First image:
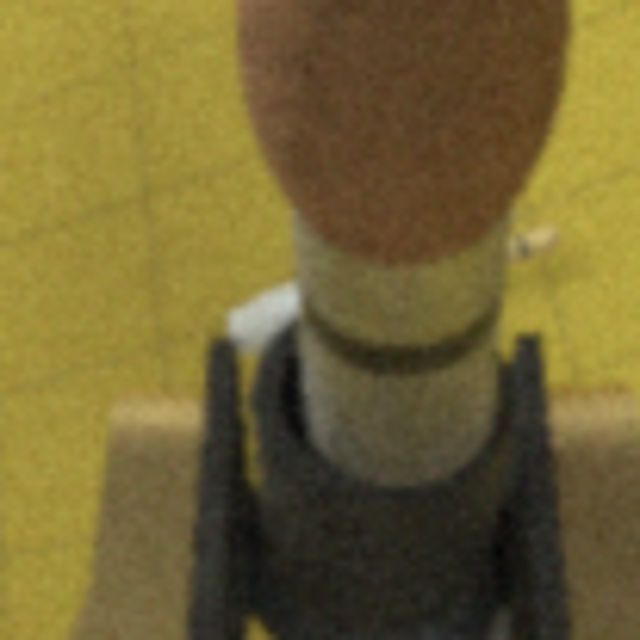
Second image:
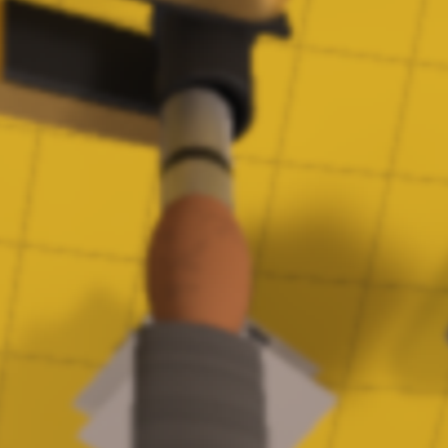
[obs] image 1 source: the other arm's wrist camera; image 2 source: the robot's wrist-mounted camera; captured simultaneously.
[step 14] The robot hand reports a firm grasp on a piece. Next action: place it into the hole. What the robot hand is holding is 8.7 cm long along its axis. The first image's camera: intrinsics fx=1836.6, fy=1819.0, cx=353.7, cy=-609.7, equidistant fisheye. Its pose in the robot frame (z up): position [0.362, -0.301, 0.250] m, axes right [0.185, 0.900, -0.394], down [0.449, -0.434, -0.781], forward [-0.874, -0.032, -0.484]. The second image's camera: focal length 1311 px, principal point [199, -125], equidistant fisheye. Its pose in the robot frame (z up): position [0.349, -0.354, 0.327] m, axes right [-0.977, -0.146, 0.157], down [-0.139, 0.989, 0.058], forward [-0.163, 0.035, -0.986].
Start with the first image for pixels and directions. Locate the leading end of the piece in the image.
[399, 410]

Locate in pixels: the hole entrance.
[382, 391]

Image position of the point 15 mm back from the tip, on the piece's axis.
[401, 241]

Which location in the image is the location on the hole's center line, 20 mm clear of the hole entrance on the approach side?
[388, 148]

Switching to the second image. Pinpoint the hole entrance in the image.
[206, 113]

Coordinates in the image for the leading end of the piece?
[195, 116]

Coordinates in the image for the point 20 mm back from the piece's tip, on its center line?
[196, 224]

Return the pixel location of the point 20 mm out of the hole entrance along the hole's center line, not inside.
[208, 223]

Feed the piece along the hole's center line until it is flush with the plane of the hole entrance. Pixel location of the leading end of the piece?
[195, 115]

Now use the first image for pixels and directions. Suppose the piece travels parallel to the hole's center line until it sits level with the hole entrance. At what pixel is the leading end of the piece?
[399, 412]

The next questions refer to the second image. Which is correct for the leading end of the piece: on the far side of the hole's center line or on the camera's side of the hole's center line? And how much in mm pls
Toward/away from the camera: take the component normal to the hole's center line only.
0.3 mm to the far side

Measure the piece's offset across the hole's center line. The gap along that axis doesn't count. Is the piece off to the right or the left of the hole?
It's off to the left.

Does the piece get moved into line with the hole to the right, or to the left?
right

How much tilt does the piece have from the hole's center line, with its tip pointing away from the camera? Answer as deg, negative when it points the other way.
1
